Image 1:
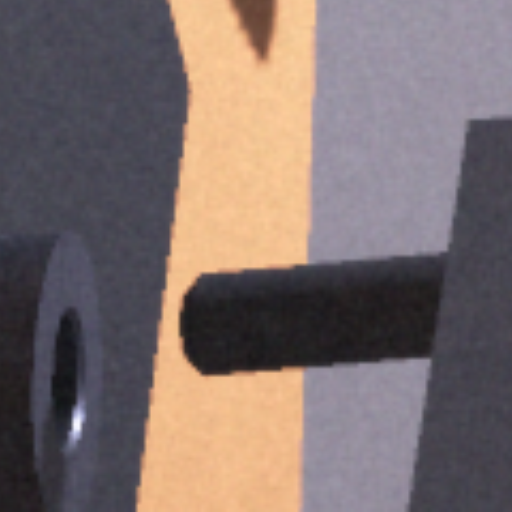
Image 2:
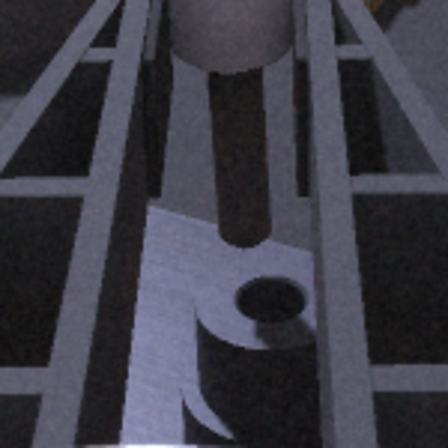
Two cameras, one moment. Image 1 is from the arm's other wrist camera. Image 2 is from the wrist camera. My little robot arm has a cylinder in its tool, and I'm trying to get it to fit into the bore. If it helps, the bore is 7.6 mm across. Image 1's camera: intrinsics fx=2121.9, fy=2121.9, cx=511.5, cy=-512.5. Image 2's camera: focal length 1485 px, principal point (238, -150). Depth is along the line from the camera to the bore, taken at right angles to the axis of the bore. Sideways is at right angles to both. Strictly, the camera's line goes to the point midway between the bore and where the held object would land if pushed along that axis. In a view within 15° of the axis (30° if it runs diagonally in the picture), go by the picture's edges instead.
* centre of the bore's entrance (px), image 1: (69, 379)
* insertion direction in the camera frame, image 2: [0.03, 0.94, 0.35]
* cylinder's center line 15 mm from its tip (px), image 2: (238, 120)
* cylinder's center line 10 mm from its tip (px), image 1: (347, 312)
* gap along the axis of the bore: 7.4 mm
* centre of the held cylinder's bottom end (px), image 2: (245, 238)
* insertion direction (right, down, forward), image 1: [-1.00, 0.08, 0.02]
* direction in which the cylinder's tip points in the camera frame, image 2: [0.06, 0.94, 0.35]
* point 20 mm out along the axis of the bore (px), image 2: (267, 143)
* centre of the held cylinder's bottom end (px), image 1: (186, 326)
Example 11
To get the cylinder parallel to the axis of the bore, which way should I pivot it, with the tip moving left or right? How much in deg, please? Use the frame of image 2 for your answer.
1° left
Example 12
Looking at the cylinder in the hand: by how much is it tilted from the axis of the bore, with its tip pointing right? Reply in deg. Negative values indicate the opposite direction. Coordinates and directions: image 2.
1
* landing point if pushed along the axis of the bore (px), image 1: (65, 333)
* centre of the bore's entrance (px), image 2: (271, 298)
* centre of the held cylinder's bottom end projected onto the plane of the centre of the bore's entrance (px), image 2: (247, 294)
